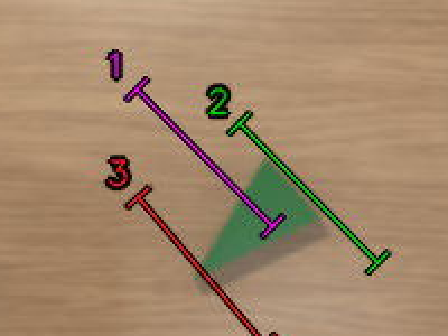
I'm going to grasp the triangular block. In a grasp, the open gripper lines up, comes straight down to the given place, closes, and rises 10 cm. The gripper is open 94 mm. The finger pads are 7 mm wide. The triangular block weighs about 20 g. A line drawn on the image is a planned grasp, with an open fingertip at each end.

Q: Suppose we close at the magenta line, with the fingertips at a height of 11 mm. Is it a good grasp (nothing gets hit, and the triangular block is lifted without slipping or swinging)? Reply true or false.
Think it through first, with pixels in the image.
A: Open fingertips: (136, 89) and (272, 226)
Way in: a finger hits the triangular block at (268, 231).
Answer: false
